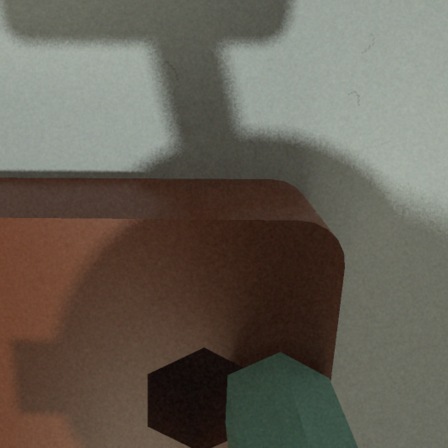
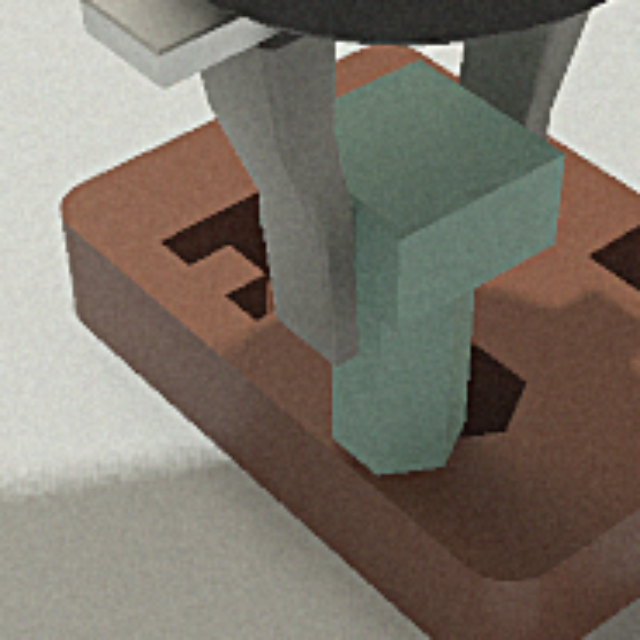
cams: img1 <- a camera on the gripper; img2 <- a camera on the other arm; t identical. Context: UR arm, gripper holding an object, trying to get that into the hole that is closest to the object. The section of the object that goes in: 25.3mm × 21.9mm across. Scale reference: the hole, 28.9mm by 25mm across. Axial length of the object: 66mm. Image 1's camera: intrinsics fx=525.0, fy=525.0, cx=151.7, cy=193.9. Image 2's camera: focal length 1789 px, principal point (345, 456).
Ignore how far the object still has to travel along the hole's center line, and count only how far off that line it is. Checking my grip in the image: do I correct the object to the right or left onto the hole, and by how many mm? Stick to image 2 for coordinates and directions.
Right, 10 mm

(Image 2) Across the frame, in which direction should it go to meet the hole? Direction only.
right

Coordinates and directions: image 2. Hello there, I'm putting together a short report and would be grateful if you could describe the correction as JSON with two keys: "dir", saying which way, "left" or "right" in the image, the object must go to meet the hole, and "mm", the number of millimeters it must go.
{"dir": "right", "mm": 10}

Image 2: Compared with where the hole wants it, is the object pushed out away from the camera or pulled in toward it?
Pulled in

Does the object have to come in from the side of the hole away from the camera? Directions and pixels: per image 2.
No
